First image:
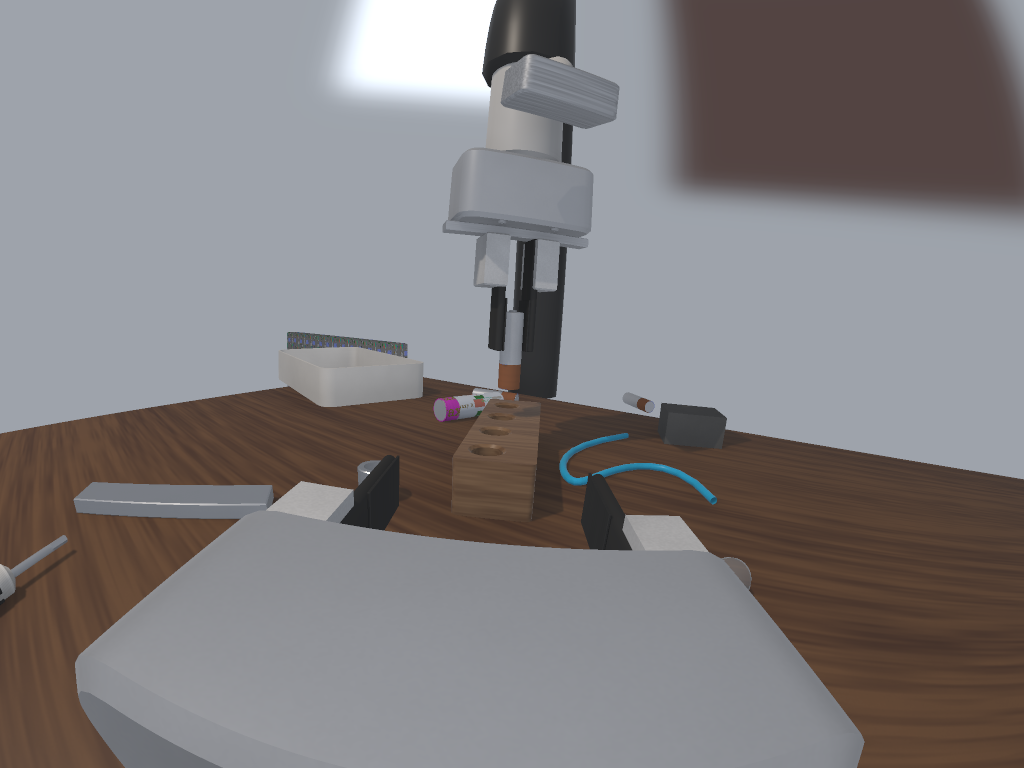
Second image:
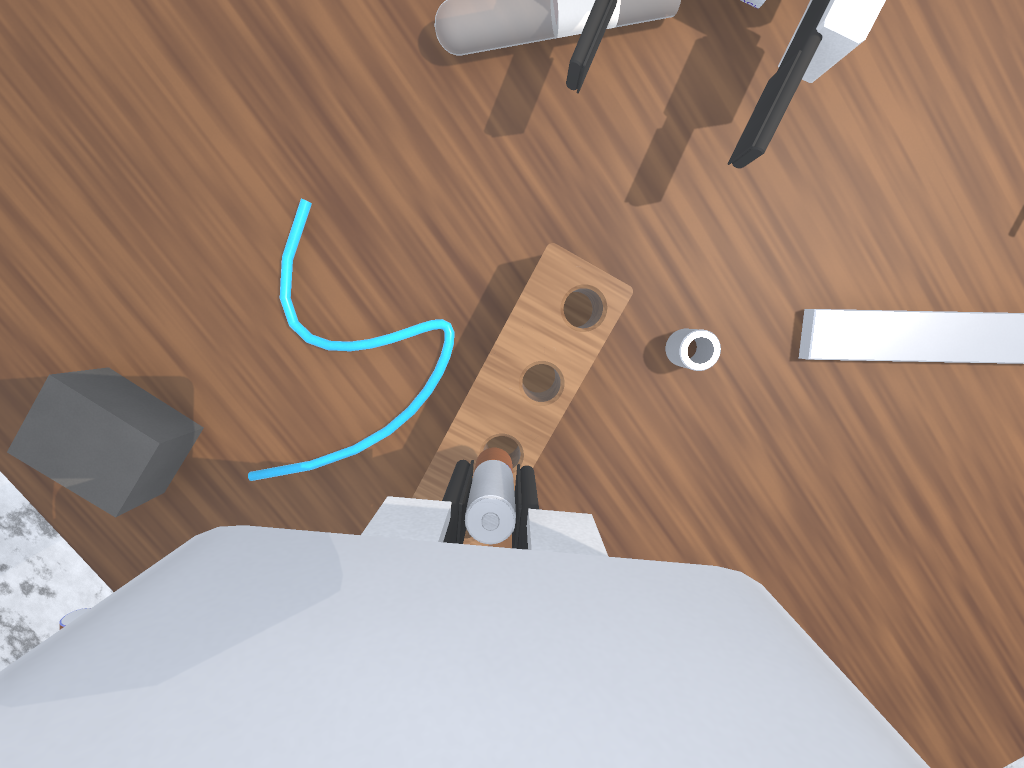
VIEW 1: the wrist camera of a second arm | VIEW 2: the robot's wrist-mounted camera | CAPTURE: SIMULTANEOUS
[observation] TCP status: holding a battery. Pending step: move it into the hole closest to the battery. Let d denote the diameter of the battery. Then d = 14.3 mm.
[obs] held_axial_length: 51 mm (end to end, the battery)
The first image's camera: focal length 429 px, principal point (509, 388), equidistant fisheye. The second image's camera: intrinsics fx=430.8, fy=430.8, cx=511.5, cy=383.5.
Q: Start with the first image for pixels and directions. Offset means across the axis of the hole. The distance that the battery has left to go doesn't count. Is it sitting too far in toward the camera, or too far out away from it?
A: Too far in toward the camera

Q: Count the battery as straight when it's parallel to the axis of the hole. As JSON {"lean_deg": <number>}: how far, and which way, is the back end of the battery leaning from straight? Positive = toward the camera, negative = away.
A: {"lean_deg": 2}

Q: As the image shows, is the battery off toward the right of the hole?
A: Yes

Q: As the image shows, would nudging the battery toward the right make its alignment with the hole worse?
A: Yes

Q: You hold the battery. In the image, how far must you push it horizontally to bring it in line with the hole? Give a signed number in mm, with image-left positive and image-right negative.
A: +3.3 mm
